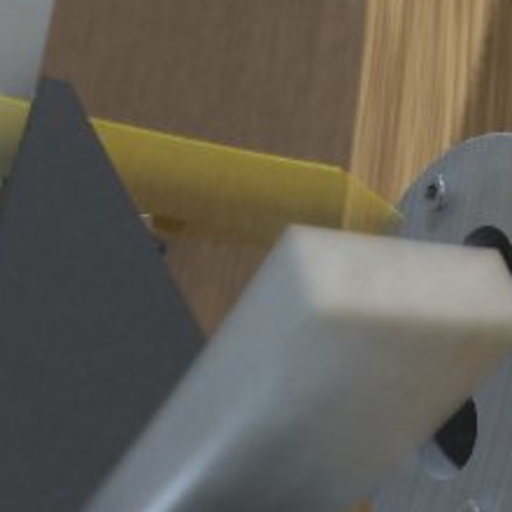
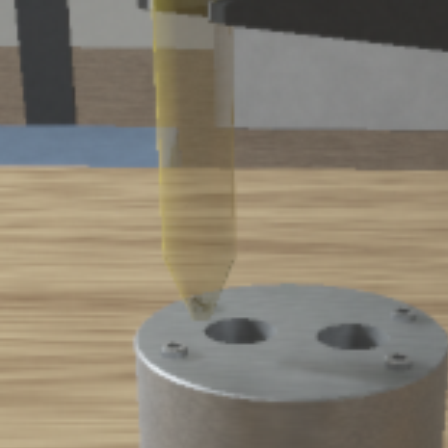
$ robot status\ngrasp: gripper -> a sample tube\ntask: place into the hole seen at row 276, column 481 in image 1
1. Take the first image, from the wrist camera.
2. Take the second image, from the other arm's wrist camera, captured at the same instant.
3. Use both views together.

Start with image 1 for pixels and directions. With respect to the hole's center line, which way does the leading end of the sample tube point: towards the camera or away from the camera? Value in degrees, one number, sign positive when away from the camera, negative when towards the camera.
0
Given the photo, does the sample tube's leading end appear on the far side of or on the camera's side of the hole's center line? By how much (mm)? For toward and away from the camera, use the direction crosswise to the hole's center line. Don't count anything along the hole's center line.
far side, 15.1 mm
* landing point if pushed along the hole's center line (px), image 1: x=436, y=228
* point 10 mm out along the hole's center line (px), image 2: x=239, y=291
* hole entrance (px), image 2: x=240, y=331
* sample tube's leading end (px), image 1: x=397, y=223
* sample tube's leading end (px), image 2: x=201, y=318
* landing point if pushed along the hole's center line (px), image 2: x=202, y=353
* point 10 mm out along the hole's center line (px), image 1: x=433, y=272
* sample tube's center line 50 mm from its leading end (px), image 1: x=130, y=178
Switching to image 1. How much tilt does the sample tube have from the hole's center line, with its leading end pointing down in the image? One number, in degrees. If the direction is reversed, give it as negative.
0
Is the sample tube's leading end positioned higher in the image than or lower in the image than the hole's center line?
higher
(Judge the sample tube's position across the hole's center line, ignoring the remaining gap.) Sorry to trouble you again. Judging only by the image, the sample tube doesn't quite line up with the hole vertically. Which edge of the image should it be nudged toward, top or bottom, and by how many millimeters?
Bottom, 7.4 mm
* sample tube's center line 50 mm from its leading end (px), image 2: x=194, y=89
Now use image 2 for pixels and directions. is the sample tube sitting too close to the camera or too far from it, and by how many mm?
too close to the camera, 14.2 mm
